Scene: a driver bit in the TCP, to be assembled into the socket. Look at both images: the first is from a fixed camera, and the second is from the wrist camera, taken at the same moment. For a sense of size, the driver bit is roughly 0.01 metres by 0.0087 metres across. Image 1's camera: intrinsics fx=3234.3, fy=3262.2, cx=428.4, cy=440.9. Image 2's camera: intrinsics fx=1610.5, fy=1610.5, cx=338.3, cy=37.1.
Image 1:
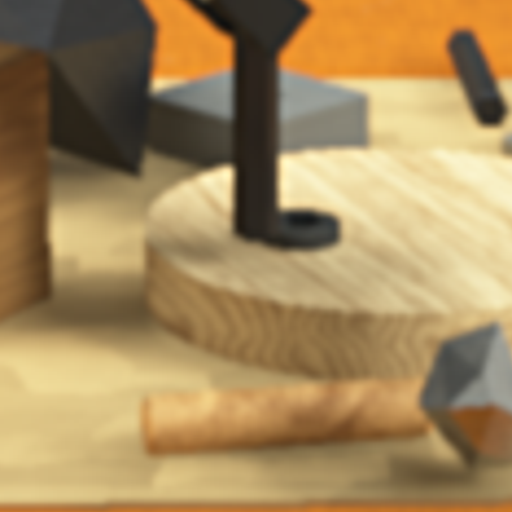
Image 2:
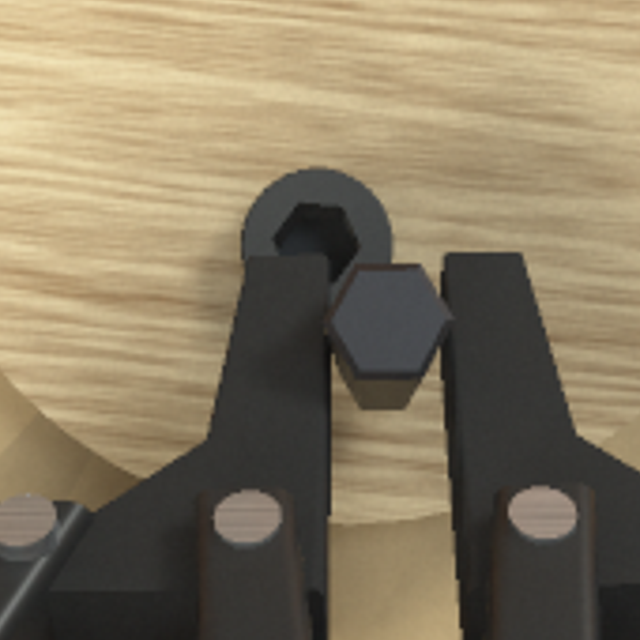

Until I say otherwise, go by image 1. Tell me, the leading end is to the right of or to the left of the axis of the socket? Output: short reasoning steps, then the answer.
Leading end at [256, 235], socket at [299, 220]
Gap along the axis ≈ 1.2 mm
Pushed straight in, it lands at [256, 241]
Its miss has a component of 43.1 px to the left
Scale that way ≈ 4.79 px/mm
Offset = 43.1 / 4.79 = 9.0 mm
=> left
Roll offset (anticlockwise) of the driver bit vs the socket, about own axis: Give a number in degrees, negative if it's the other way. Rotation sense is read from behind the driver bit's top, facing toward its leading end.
7
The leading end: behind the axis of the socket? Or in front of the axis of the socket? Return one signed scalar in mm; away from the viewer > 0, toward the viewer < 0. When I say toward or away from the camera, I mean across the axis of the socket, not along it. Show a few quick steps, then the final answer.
Leading end at [256, 235], socket at [299, 220]
Gap along the axis ≈ 1.2 mm
Pushed straight in, it lands at [256, 241]
Its miss has a component of 21.3 px toward the viewer
Scale that way ≈ 1.54 px/mm
Offset = 21.3 / 1.54 = 13.8 mm
=> -13.8
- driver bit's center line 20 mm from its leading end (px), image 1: [256, 142]
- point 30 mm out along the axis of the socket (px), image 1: [300, 81]
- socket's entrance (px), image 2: [316, 242]
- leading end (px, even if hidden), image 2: [382, 370]
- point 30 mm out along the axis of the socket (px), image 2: [307, 201]
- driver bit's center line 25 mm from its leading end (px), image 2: [384, 355]
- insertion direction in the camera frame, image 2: [0.02, 0.26, 0.97]
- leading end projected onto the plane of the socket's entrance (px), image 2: [382, 371]
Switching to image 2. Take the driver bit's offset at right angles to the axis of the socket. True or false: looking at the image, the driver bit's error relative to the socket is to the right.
True
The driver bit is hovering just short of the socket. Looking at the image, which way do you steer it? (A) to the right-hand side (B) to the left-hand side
B
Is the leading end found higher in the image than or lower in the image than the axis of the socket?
lower
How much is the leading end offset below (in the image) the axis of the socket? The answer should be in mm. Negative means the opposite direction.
14.7
